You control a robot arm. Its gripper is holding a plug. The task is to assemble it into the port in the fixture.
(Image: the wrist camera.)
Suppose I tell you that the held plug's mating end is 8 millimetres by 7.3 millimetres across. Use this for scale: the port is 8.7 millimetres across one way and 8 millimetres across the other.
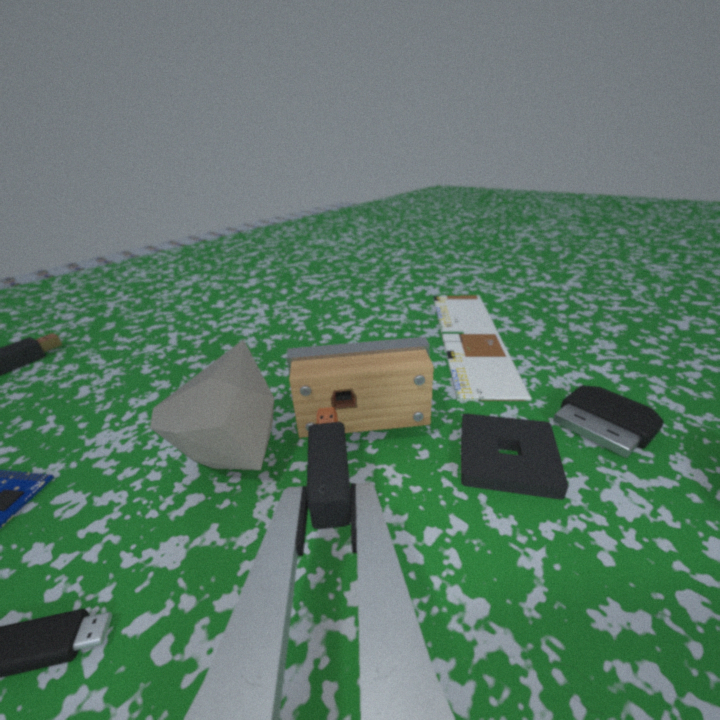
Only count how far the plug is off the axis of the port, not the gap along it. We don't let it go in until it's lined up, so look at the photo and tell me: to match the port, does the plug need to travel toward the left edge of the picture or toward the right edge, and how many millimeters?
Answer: Toward the right edge, 7 mm
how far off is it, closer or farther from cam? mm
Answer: farther, 2 mm
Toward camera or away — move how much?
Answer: 2 mm toward the camera.
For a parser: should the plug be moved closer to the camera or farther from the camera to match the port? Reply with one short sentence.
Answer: It should be moved closer to the camera.
